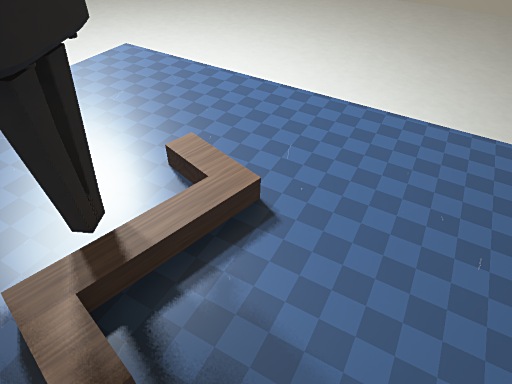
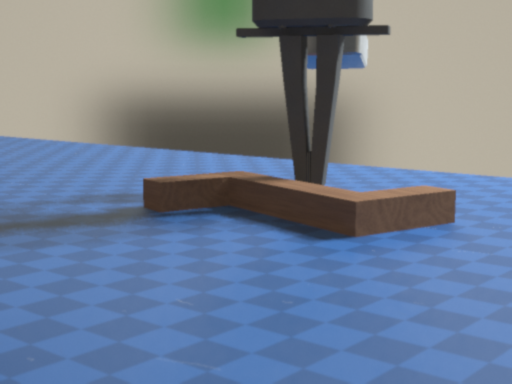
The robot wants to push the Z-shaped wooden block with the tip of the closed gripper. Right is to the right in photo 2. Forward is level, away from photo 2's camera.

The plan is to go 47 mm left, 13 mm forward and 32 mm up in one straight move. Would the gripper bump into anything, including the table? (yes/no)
no
